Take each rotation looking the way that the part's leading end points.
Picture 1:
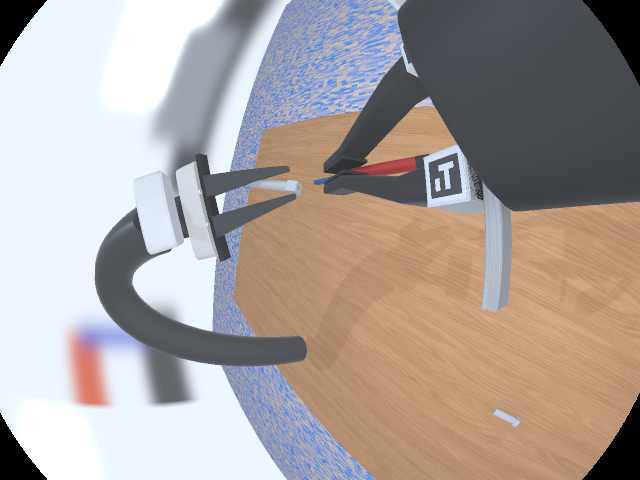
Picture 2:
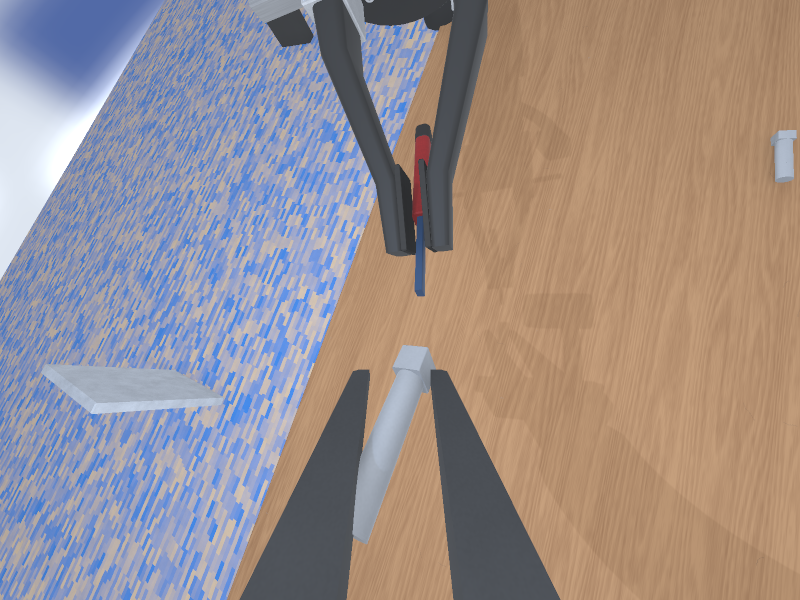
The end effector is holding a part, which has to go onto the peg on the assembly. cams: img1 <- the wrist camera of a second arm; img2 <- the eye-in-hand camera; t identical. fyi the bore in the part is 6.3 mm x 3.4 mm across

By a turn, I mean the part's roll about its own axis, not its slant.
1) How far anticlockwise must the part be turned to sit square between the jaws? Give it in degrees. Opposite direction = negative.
-19
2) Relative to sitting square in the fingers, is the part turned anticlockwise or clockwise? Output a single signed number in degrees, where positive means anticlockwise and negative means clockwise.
19
